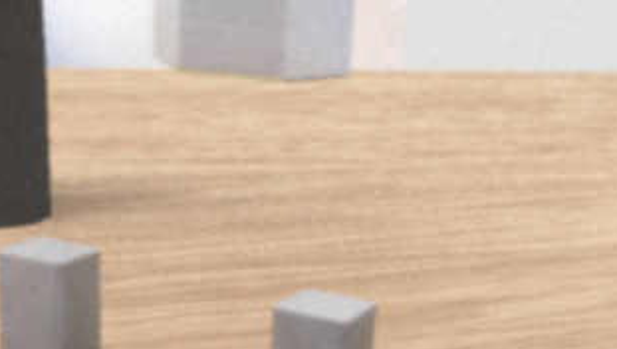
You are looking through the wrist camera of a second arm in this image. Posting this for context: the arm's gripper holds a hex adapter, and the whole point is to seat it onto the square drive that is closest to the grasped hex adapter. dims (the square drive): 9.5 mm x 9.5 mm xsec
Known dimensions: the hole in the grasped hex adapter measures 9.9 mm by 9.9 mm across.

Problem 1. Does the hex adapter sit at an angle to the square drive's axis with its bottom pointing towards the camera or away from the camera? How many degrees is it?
0 deg
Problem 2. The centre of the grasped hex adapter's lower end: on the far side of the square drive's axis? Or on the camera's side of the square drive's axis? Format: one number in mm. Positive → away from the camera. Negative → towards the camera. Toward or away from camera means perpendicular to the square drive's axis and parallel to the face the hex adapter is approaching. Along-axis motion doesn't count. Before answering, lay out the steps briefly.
Bottom at (250, 67), square drive at (325, 305)
Gap along the axis ≈ 26.0 mm
Pushed straight on, it lands at (242, 300)
Its miss has a component of 0.4 px towards the camera
Scale that way ≈ 2.5 px/mm
Offset = 0.4 / 2.5 = 0.2 mm
Final answer: -0.2
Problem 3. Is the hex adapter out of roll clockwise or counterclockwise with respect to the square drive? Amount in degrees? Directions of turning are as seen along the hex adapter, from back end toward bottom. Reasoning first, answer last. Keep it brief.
Across its bottom, its midline runs from (158, 57) to (344, 76)
Matched to the square drive, that would run from (168, 55) to (337, 79)
So it's rolled about 15° counterclockwise
Final answer: Counterclockwise, 15 deg
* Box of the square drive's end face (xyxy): [270, 288, 378, 322]
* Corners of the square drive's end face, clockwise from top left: (270, 307), (306, 288), (378, 302), (346, 322)
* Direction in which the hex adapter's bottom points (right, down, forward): [-0.08, 0.91, 0.41]
